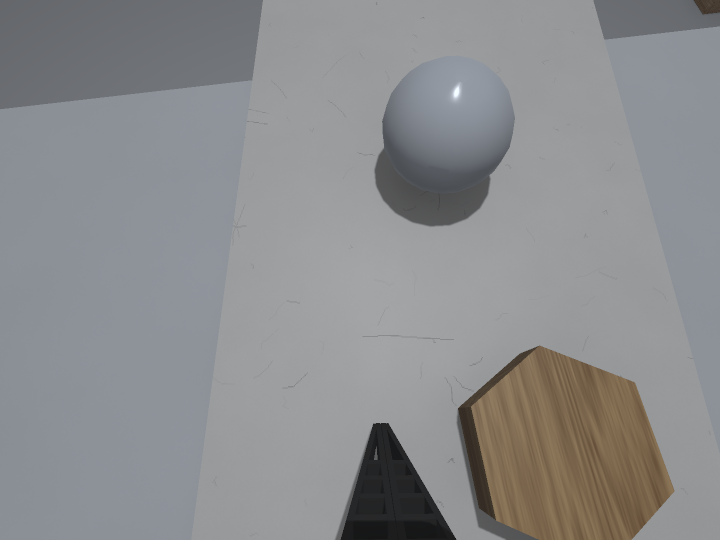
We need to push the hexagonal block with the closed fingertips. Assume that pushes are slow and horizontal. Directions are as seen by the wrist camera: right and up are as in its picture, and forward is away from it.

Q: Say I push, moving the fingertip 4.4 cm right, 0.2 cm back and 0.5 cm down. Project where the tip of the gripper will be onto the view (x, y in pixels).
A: (493, 444)

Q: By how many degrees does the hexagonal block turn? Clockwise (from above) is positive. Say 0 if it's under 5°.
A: 0

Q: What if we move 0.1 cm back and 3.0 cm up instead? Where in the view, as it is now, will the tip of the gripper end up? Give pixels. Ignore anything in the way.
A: (380, 354)
